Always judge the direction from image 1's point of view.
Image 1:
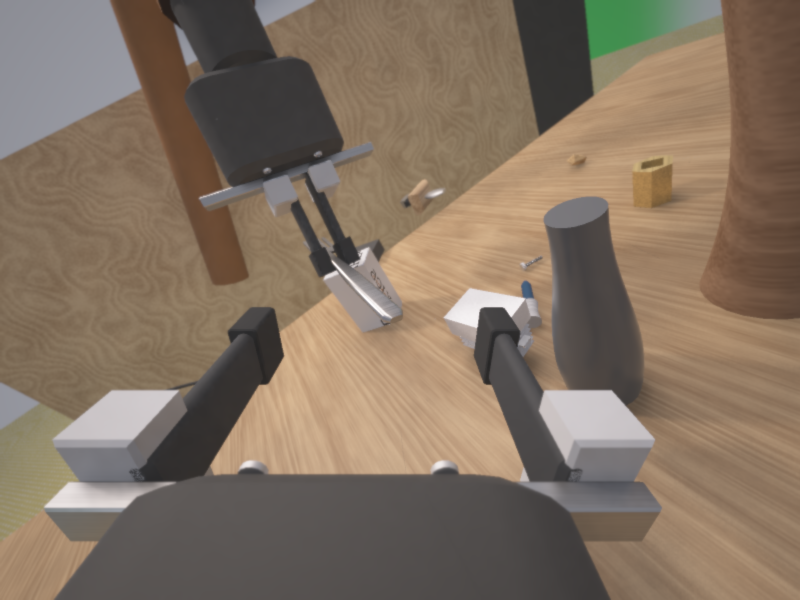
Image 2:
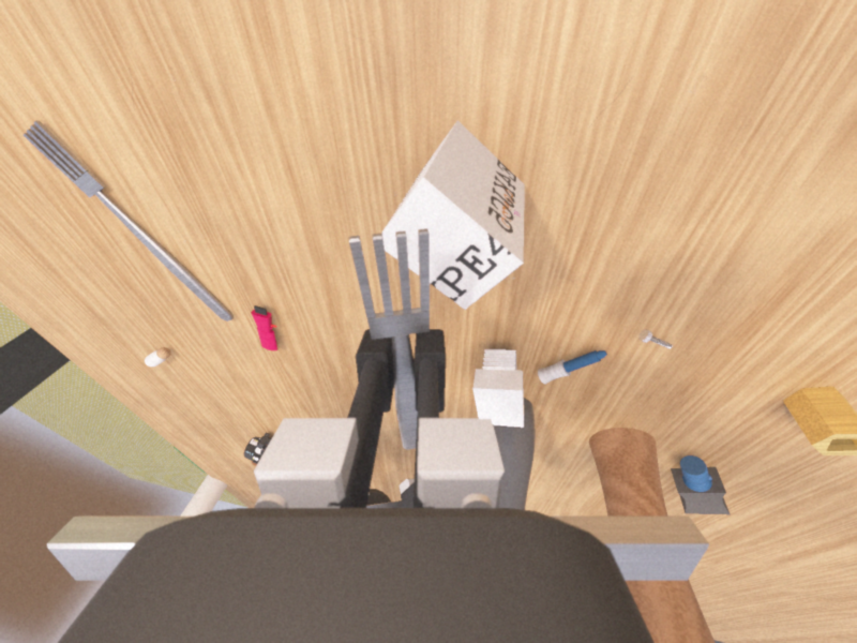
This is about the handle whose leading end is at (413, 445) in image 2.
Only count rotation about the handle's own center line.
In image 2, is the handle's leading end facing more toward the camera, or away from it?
away
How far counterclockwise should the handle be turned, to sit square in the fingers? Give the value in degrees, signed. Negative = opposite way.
10
